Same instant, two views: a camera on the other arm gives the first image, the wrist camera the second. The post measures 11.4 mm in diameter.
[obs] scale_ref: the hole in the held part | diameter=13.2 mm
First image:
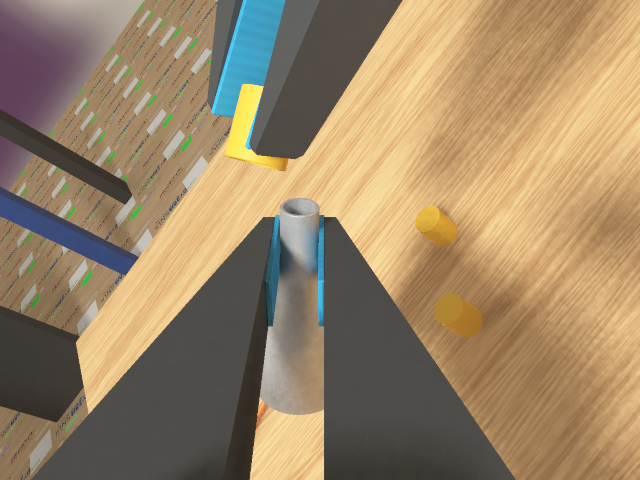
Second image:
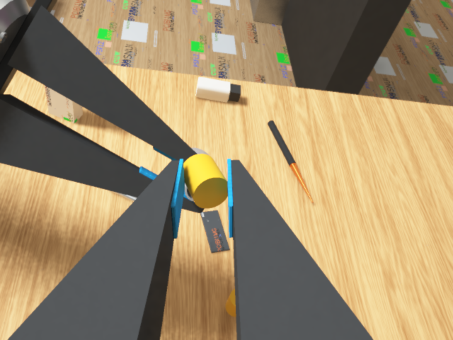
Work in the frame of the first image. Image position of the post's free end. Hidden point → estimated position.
(299, 206)
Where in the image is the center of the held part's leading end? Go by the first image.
(255, 163)
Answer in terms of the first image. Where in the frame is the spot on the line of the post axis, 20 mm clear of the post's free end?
(299, 141)
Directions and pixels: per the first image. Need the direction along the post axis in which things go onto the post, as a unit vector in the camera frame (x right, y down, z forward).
[-0.02, 0.86, 0.52]
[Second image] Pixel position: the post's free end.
(196, 190)
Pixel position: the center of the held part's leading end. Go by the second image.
(198, 168)
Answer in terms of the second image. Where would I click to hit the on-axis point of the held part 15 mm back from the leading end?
(208, 188)
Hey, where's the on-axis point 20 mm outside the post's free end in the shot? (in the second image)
(198, 198)
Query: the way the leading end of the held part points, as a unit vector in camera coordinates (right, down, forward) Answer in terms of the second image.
[-0.37, -0.54, 0.75]
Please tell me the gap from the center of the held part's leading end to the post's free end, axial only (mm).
16 mm
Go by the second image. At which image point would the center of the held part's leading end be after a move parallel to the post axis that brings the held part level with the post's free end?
(196, 164)
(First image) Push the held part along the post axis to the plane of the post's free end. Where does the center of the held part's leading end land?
(257, 217)
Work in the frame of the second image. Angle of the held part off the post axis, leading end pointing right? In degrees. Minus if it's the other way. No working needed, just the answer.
-16
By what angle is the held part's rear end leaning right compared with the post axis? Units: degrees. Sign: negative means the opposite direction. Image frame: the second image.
16
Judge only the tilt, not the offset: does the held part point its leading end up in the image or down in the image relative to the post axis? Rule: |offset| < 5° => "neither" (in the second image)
up
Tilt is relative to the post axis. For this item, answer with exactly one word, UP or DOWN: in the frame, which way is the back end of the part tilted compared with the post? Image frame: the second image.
DOWN
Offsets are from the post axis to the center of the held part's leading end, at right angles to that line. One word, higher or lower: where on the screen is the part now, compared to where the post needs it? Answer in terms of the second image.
higher
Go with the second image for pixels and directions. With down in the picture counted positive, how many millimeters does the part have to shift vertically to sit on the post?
13 mm
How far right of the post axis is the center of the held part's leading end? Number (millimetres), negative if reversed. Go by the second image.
0
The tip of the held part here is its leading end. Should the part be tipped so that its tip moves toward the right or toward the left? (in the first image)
Its tip should move toward the right.
